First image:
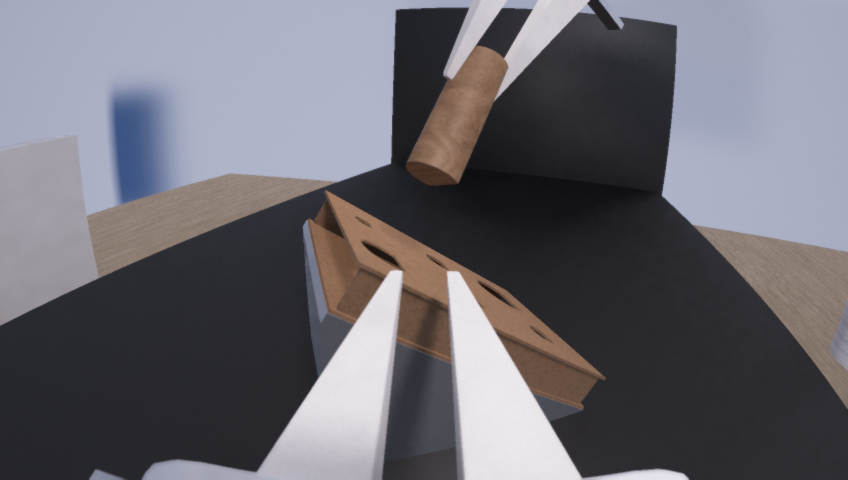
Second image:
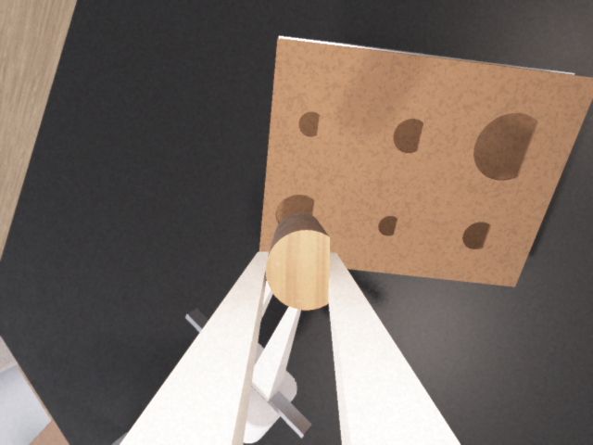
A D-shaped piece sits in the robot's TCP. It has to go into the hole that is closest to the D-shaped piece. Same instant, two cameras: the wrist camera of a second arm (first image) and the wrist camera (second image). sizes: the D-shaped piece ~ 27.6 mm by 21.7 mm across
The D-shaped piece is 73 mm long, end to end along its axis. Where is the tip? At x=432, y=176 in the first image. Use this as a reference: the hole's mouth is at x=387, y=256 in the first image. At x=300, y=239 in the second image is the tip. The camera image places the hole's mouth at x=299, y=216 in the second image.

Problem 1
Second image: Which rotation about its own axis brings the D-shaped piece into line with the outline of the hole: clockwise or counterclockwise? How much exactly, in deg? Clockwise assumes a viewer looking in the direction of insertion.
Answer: Clockwise, 6°
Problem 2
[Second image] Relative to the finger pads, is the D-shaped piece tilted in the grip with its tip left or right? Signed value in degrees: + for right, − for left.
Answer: -2
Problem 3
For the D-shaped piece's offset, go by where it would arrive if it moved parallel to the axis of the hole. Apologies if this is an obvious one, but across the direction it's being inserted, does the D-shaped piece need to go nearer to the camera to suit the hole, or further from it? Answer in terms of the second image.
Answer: further
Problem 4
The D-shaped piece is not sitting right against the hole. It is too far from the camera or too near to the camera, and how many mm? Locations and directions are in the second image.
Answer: Too near to the camera, by 6.0 mm.
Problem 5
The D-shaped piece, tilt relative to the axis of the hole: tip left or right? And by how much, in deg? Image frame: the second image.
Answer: Left, 2°
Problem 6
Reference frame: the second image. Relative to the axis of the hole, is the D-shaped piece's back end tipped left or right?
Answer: Right
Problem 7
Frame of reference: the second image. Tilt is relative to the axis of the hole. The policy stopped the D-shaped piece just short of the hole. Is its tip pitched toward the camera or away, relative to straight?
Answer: Its tip is pitched away from the camera.
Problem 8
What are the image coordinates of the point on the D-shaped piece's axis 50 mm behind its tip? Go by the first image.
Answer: x=469, y=94
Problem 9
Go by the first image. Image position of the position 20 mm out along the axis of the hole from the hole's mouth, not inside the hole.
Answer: x=409, y=220
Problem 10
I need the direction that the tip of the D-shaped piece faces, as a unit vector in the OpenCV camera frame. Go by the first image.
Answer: [-0.40, 0.90, -0.19]
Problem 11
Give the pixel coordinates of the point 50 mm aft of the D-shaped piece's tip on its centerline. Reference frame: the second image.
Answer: x=303, y=257
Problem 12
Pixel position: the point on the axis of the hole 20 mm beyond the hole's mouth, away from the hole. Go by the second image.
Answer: x=298, y=230
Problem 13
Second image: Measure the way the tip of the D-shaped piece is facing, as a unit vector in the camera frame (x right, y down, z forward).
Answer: [-0.02, -0.10, 0.99]
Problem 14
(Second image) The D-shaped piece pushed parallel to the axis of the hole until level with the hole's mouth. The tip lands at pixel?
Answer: x=301, y=207
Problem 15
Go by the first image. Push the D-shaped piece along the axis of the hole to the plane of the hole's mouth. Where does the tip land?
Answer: x=385, y=251
